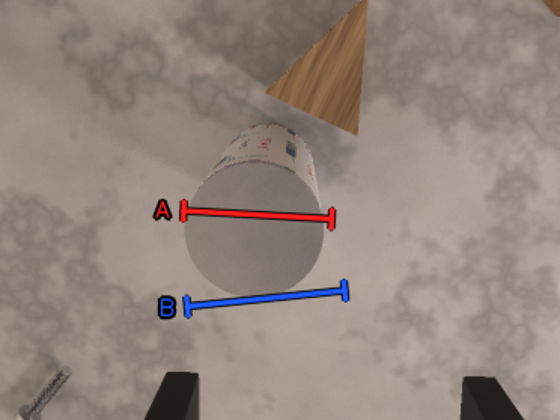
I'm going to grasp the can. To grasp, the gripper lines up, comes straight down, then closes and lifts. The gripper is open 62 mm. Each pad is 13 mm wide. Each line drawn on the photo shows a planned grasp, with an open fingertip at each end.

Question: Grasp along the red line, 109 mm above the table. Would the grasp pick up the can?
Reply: Yes.
